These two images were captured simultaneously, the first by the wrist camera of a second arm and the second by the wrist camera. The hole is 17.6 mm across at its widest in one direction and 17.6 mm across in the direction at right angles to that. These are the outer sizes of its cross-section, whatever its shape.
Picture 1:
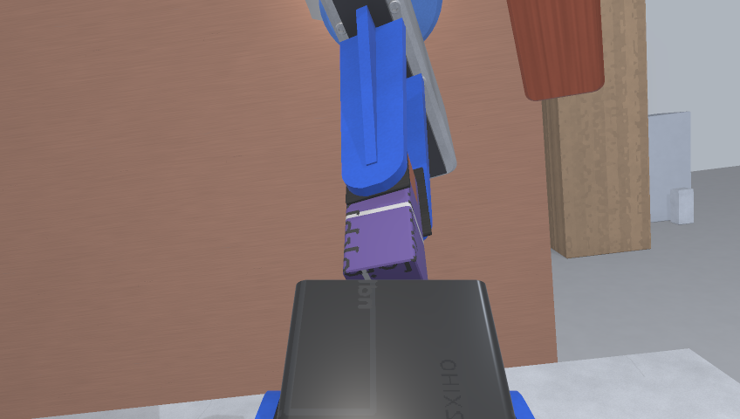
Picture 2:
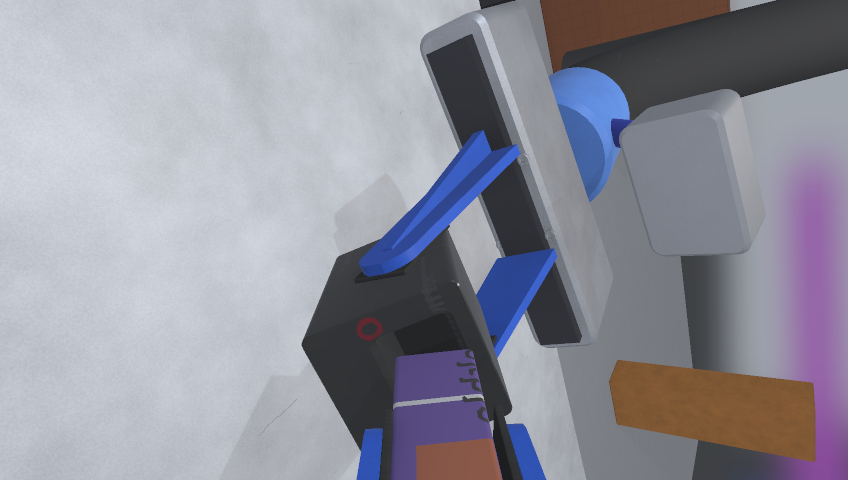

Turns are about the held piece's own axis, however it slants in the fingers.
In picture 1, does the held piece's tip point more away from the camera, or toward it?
toward

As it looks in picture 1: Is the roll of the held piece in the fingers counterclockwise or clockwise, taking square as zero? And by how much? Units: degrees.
clockwise, 5 degrees

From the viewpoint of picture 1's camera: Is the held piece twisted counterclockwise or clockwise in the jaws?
clockwise

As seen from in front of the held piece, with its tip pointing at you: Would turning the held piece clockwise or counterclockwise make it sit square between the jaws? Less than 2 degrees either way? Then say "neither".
counterclockwise
